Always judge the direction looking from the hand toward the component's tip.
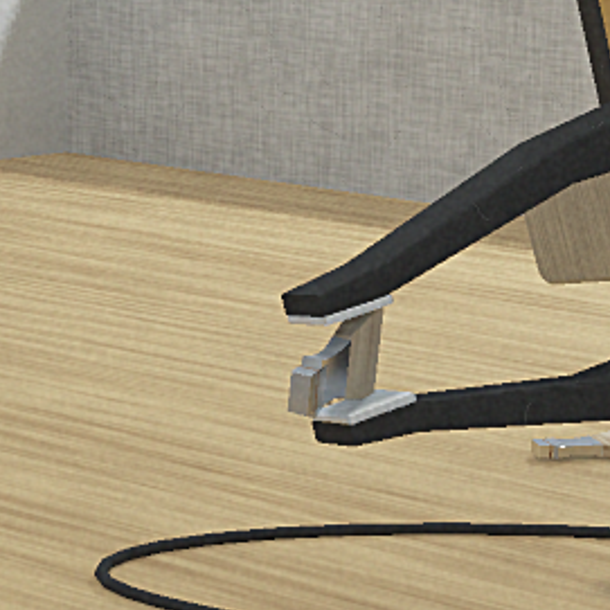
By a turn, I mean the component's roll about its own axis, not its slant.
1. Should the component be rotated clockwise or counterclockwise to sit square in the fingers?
Clockwise
